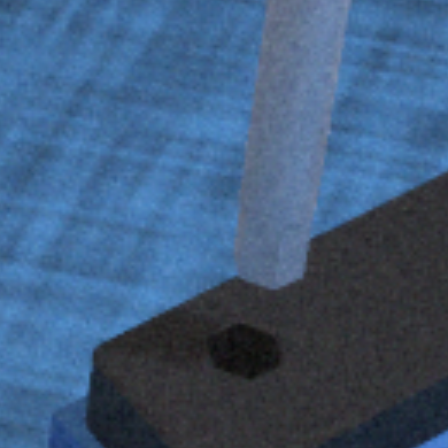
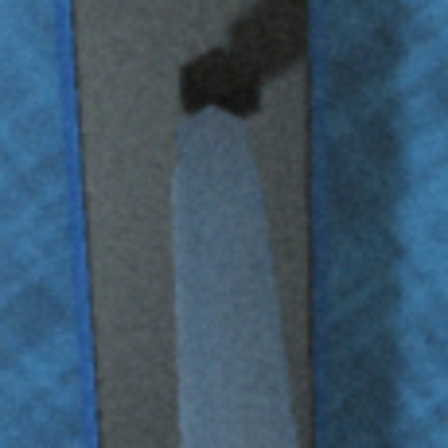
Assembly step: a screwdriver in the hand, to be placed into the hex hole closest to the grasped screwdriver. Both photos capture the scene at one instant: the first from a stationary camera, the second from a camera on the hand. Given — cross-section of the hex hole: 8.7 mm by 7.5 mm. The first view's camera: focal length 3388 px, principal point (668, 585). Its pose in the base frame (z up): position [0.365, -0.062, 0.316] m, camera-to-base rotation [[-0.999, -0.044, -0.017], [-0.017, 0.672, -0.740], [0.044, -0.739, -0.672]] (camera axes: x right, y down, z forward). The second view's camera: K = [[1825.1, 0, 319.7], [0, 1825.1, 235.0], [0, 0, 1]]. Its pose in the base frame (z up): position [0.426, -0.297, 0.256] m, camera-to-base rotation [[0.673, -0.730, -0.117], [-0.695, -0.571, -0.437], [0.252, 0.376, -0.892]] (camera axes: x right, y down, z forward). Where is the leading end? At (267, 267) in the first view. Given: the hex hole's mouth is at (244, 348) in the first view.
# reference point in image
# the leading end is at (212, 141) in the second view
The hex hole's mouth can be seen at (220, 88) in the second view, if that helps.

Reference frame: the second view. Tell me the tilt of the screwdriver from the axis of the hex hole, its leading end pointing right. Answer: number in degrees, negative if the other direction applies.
-4
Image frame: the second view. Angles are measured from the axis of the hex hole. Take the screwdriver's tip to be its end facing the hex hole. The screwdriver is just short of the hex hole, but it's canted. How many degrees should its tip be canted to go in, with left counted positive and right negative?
-4°
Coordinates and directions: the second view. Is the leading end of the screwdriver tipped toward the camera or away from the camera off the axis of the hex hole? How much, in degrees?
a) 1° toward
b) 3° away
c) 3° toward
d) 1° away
c
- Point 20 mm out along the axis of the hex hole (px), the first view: (264, 229)
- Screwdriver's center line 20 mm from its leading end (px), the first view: (288, 130)
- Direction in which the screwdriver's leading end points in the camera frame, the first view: [-0.20, 0.67, 0.72]
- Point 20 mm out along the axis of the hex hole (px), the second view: (213, 154)
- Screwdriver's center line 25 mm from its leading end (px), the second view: (222, 253)
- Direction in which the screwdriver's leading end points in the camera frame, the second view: [-0.09, -0.44, 0.90]
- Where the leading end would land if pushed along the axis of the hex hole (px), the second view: (217, 98)
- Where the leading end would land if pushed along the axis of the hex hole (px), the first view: (254, 346)
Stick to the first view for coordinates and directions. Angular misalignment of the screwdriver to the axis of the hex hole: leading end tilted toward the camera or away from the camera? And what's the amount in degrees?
5° toward
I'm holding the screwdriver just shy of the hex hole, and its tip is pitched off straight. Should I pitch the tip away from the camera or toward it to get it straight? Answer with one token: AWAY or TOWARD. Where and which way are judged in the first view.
AWAY
